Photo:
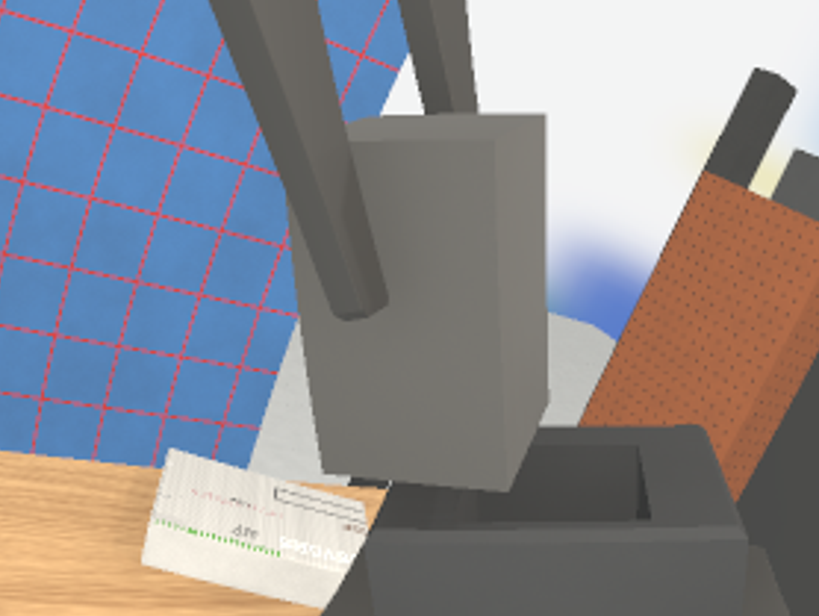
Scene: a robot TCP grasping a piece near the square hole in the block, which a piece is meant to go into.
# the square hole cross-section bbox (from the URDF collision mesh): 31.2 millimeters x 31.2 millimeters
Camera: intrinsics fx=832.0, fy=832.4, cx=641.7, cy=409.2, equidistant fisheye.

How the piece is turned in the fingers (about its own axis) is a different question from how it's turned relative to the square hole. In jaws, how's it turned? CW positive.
-8.0°
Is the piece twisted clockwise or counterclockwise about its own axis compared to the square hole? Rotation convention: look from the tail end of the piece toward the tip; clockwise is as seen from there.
clockwise
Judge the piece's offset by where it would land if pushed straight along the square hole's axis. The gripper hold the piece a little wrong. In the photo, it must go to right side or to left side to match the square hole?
Right side
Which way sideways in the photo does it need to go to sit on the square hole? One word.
right
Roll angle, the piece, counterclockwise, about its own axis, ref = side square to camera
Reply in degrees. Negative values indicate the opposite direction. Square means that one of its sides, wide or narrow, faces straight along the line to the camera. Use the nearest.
-20.5
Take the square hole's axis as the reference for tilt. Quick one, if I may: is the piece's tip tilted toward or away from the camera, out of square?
Away
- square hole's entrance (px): (554, 479)
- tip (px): (442, 436)
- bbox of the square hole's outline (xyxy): [452, 444, 651, 522]
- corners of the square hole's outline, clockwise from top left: (474, 445), (638, 444), (651, 520), (452, 522)
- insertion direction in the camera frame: [-0.02, 0.94, 0.34]
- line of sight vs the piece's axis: 62.2°
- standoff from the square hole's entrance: 8.8 mm
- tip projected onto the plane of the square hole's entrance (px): (445, 483)
